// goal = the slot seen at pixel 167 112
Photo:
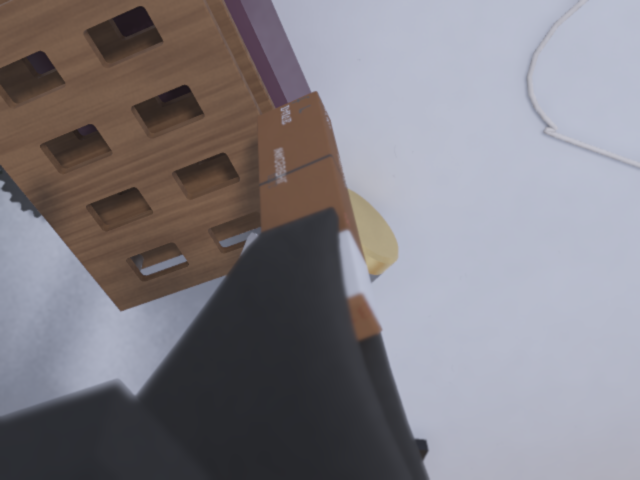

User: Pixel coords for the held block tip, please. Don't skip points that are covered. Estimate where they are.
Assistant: (293, 117)

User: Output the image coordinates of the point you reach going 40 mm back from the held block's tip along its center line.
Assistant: (306, 203)

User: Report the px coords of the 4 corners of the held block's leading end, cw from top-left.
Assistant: (259, 116), (315, 91), (327, 118), (273, 142)

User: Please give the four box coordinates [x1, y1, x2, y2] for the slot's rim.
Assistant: [129, 83, 206, 140]

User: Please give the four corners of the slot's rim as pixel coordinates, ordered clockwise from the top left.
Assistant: (129, 107), (187, 83), (206, 117), (149, 140)

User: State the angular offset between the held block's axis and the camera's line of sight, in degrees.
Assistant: 26°

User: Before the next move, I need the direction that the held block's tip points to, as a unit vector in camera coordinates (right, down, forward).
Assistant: [-0.10, -0.60, 0.80]

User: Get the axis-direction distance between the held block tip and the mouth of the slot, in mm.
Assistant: 19.8 mm

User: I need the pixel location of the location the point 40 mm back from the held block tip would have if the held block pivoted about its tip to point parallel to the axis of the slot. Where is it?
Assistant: (296, 203)

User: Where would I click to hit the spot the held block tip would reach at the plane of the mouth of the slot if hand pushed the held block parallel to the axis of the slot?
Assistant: (292, 86)

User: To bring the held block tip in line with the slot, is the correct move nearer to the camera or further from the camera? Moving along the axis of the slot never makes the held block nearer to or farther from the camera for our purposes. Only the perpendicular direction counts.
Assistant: further

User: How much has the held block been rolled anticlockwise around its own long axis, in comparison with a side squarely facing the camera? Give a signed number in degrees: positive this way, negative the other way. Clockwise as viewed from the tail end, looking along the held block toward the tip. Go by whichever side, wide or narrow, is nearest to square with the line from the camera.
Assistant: 17

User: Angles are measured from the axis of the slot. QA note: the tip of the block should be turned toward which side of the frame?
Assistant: Right

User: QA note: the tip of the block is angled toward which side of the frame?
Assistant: Left
